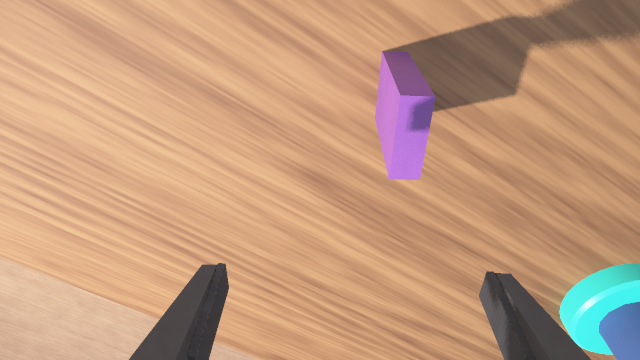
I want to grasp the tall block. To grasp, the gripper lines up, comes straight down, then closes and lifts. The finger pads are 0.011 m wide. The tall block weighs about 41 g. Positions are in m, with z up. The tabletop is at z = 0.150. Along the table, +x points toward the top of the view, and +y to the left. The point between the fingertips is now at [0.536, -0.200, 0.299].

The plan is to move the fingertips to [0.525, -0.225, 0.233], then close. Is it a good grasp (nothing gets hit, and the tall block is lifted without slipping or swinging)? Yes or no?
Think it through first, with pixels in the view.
Open fingertips: [316, 188] and [486, 193]
Their height above the table: 0.083 m
Way in: clear.
Between the pads: nothing. They close 0.010 m short of it.
Answer: No

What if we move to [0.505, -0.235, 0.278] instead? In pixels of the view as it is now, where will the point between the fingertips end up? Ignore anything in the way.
[439, 297]

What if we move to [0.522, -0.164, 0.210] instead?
[275, 170]
